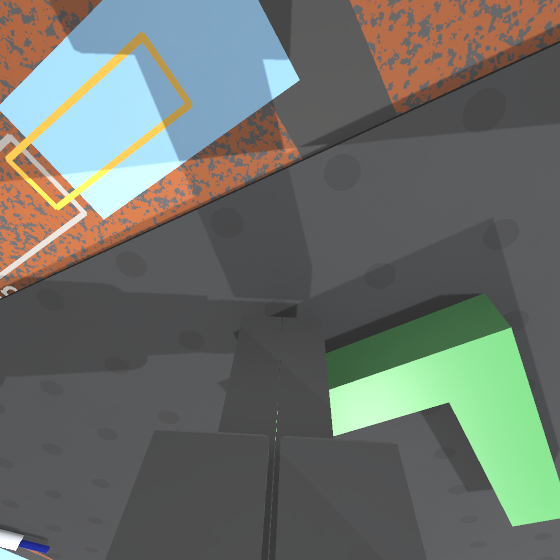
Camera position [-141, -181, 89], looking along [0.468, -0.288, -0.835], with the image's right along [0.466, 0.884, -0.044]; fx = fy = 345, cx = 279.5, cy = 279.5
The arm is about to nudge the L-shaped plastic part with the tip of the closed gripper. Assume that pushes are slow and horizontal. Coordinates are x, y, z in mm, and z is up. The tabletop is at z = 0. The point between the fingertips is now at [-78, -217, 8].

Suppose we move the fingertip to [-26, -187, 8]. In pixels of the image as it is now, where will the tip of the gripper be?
[424, 403]

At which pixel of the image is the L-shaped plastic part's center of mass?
[450, 418]

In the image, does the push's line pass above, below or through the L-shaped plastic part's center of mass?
Through it

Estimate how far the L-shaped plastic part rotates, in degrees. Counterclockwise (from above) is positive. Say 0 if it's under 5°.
0

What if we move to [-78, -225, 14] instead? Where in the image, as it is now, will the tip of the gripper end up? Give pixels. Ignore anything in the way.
[257, 354]

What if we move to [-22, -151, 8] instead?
[534, 381]

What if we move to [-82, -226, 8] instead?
[249, 331]
